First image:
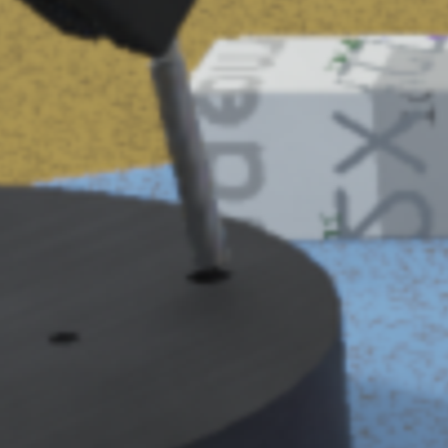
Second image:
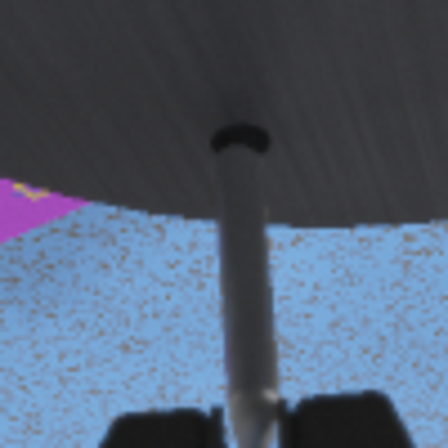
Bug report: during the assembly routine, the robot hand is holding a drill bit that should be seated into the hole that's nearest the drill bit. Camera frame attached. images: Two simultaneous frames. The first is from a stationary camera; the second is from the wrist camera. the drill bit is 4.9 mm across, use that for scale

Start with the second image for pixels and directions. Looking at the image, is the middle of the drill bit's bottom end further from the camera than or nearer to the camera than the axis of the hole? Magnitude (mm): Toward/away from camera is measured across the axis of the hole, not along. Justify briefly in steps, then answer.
The second image: leading end at (237, 159), hole at (240, 142)
The first image: leading end at (212, 263), hole at (209, 276)
Let g be the gap along the axis, d the offset away from the second image's camera, and s the offset to the right in the second image
s ≈ -0.5 mm
In the second image it looks 1.7 mm out along the axis: 0.81 g + 0.58 d = 1.7
In the first image it looks 0.6 mm across the axis (right is positive): 0.82 d - 0.57 s = 0.6
Solving: g = 1.8 mm, d = 0.4 mm
So: further, 0.4 mm
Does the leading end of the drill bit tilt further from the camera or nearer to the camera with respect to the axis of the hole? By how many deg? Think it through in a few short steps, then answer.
Leading end at (237, 159)
30 mm back along its center line: (254, 406)
If it were straight, that would be at (258, 432)
The difference has a component of 22.1 px nearer to the camera
At about 4.37 px/mm, that's 22.1 / 4.37 = 5.1 mm
Its tail end leans asin(5.1 / 30) = 10° that way, so its leading end points further from the camera
So: further, 10°
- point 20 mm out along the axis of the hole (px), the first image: (198, 132)
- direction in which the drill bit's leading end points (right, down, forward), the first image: [0.22, 0.94, 0.25]
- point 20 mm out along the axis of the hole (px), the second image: (254, 317)
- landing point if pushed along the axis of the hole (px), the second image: (235, 144)
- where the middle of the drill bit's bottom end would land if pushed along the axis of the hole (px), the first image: (213, 276)
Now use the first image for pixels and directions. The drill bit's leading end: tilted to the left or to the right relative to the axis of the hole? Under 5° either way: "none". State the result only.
right
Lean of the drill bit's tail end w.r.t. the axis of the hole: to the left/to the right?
left
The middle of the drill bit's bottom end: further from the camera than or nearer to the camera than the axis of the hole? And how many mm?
nearer, 0.3 mm
